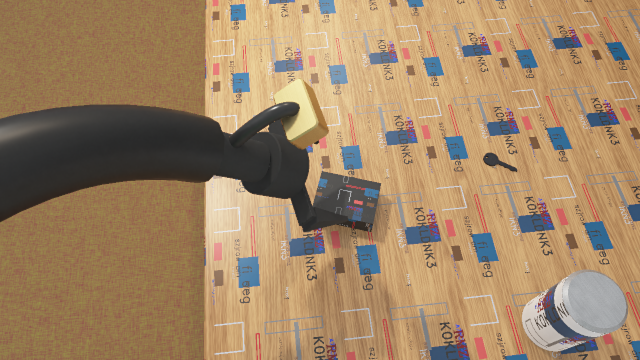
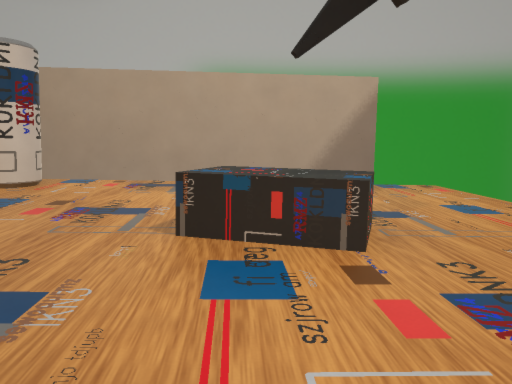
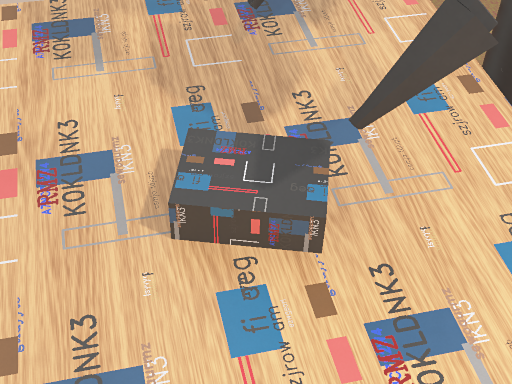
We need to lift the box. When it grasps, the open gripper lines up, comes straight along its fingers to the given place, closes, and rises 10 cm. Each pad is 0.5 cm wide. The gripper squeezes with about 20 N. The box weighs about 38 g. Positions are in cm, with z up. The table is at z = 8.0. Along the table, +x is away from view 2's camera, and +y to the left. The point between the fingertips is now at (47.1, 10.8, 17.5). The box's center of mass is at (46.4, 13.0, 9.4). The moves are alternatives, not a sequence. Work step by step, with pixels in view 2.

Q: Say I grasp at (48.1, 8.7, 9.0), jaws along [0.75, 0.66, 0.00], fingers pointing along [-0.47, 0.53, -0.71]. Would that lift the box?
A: Open fingertips: (289, 197) and (463, 223)
Their height above the table: 1.0 cm
Way in: clear.
The fingers overlap it by 0.8 cm from their tips.
They meet a corner or a slope.
That's too steep for friction to hold.
Answer: No.

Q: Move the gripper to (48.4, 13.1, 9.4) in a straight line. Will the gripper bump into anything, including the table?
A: Path of the gripper's tip: (332, 34) to (278, 196)
Height above the table: 9.5 cm to 1.4 cm
After 6.9 cm, a finger hits the box at (334, 179).
Answer: Yes.

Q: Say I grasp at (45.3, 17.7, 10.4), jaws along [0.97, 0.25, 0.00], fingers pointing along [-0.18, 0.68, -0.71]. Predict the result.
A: Open fingertips: (174, 173) and (198, 195)
Their height above the table: 2.4 cm
Way in: clear.
The fingers overlap it by 1.0 cm from their tips.
They meet a corner or a slope.
That's too steep for friction to hold.
Answer: It slips out of the fingers as they lift.

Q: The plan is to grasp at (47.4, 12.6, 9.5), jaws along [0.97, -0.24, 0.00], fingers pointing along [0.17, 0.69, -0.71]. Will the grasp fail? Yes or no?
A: Open fingertips: (268, 212) and (304, 187)
Their height above the table: 1.5 cm
Way in: clear.
The fingers overlap it by 2.2 cm from their tips.
Width at the pads: 6.1 cm
Once gripped, the pads press on it head-on.
Weight: about 38 g
Center of mass: (282, 201)
The pads can hold that.
Answer: No

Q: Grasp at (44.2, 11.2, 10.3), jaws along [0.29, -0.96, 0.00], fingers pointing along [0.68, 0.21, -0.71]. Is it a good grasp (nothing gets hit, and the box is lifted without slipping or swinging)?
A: Open fingertips: (206, 189) and (429, 187)
Their height above the table: 2.3 cm
Way in: clear.
The fingers overlap it by 1.0 cm from their tips.
They only catch its edge, so the first finger pushes it aside.
Answer: No
